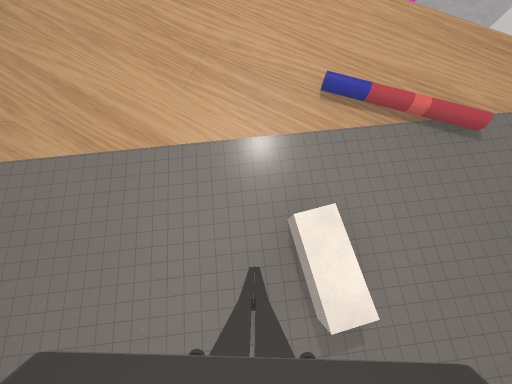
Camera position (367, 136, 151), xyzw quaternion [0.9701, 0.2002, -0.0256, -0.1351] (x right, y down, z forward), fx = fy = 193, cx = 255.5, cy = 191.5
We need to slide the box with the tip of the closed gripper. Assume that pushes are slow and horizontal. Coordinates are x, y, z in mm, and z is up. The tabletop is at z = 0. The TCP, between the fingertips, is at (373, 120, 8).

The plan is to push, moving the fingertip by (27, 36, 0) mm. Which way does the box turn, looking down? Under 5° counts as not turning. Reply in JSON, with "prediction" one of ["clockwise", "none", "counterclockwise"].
{"prediction": "clockwise"}

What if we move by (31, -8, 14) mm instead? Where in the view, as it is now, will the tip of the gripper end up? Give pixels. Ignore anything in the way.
(296, 308)
